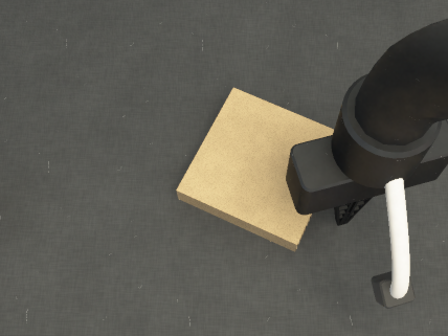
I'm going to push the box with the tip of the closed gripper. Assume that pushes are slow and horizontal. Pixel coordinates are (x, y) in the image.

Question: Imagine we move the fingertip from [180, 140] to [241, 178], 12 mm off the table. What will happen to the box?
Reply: It slides, and turns counterclockwise by about 15° (seen from above).
